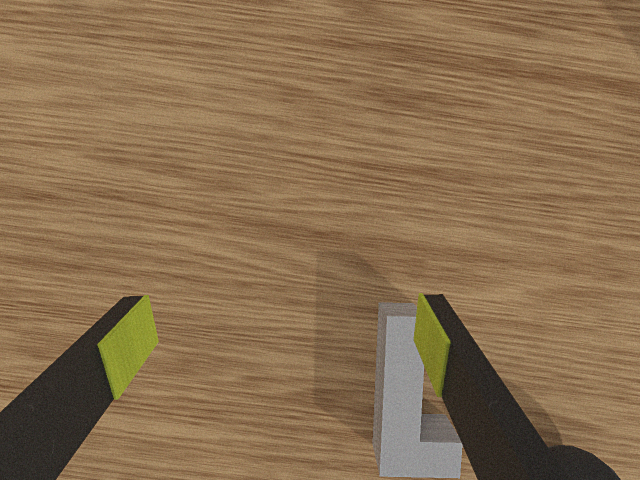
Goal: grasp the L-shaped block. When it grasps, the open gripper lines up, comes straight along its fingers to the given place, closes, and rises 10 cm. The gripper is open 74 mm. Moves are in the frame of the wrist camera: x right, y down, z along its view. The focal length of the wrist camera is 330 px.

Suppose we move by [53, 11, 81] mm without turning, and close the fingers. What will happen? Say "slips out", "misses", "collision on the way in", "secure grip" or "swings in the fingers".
secure grip
